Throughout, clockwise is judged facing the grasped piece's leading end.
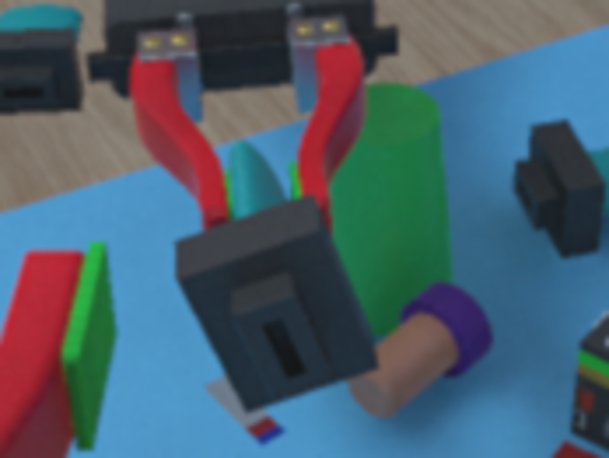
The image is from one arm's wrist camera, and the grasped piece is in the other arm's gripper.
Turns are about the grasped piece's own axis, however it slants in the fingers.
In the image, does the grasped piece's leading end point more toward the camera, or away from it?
Toward
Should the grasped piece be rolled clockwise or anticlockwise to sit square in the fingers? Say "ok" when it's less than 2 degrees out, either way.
Clockwise
